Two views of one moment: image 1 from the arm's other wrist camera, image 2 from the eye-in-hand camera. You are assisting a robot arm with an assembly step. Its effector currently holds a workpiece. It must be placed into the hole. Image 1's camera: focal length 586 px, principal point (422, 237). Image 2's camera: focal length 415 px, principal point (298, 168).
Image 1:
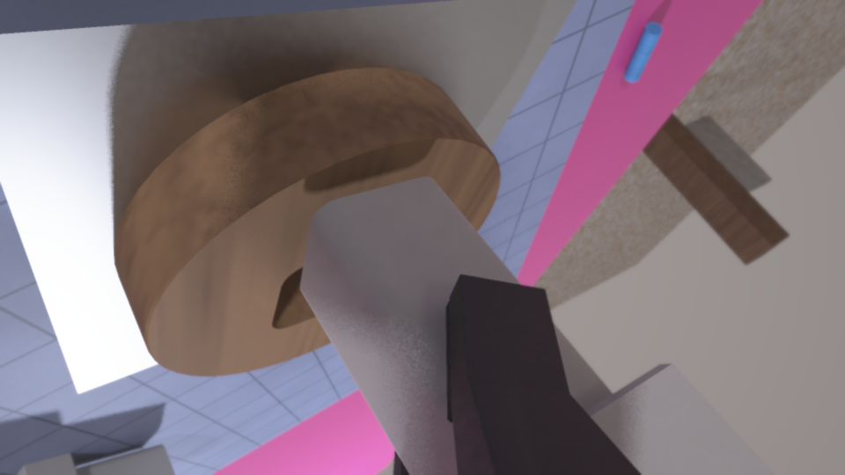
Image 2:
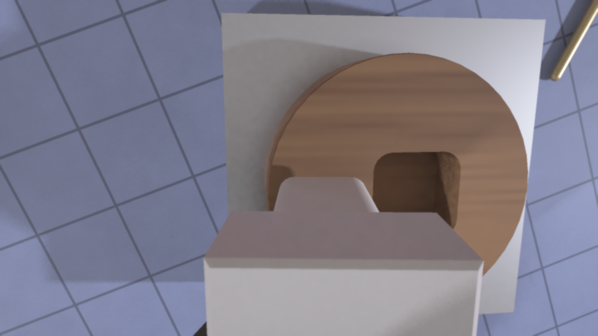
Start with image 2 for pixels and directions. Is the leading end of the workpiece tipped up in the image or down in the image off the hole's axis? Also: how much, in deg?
Up, 1°
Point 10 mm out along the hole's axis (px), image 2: (428, 204)
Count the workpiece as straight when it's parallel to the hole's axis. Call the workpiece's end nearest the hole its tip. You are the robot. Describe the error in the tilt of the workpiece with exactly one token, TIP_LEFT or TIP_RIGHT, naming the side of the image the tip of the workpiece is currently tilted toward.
TIP_RIGHT
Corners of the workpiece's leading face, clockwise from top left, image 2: (279, 176), (366, 177), (363, 258), (279, 258)
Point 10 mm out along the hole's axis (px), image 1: (352, 319)
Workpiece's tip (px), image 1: (367, 237)
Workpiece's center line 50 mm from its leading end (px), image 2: (331, 302)
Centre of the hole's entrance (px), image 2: (416, 196)
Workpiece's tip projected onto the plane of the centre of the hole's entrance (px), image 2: (318, 211)
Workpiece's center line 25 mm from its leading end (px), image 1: (439, 338)
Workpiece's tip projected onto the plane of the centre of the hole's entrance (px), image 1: (348, 206)
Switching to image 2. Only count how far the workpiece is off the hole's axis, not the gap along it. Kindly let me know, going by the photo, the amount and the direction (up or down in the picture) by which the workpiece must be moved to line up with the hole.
Up, 4.1 mm
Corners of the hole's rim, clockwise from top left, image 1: (284, 271), (401, 233), (371, 295), (268, 334)
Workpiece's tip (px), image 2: (322, 218)
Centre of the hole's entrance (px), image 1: (333, 285)
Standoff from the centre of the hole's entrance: 0.80 cm
